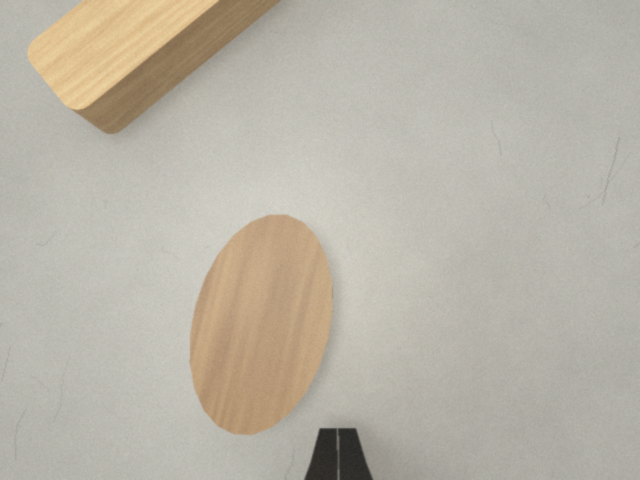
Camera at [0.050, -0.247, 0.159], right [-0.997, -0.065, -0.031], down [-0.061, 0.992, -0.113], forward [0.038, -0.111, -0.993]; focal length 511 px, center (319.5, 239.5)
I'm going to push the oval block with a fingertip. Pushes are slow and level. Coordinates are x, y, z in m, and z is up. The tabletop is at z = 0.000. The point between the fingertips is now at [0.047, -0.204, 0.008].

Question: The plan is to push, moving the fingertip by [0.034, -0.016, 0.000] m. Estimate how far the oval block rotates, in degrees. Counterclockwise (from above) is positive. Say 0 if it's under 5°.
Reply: -37
